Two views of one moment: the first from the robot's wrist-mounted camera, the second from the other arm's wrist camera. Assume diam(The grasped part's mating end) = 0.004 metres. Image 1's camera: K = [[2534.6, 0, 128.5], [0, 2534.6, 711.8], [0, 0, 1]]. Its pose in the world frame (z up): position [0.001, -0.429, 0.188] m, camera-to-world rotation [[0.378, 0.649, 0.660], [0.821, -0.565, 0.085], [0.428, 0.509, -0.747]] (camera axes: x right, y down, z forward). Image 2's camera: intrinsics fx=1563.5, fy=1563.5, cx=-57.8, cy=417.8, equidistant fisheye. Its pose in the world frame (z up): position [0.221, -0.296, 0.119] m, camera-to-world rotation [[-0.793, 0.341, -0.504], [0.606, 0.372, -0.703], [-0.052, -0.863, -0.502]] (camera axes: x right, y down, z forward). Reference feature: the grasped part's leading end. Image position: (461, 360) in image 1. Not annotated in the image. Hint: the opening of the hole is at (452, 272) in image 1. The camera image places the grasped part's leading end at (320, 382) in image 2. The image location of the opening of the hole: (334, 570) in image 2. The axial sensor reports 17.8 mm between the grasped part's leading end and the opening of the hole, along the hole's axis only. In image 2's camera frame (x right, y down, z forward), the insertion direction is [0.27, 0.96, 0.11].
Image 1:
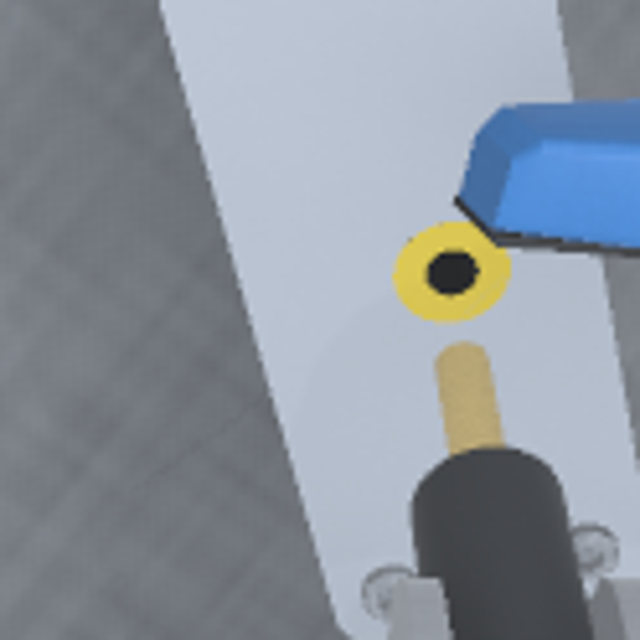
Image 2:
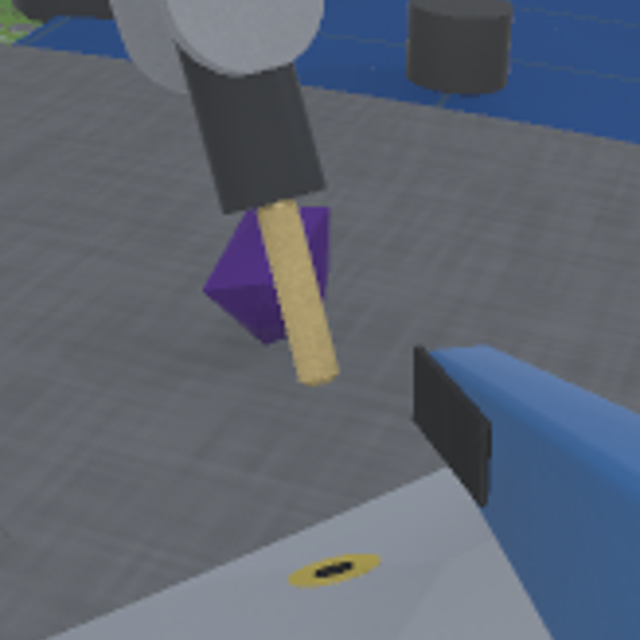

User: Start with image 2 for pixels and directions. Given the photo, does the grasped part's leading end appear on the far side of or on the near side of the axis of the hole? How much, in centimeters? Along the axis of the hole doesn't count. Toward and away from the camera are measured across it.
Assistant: Far side, 0.3 cm
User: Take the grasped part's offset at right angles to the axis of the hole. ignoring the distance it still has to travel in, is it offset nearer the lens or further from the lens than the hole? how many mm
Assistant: further from the lens, 3 mm
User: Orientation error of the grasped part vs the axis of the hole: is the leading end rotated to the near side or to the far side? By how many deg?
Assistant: 0 deg
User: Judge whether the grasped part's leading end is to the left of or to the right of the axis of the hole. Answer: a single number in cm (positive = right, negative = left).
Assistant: +0.3
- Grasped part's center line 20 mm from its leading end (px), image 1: (490, 526)
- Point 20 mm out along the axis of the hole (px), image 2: (286, 371)
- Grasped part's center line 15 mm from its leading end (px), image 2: (282, 231)
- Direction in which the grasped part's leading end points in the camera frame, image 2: [0.27, 0.96, 0.11]
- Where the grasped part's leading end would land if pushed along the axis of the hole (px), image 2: (361, 556)
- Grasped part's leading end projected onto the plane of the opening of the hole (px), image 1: (439, 232)
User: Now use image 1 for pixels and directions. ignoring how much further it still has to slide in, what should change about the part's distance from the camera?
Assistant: make it farther
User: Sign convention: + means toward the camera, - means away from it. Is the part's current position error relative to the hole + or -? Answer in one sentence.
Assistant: The error is +.
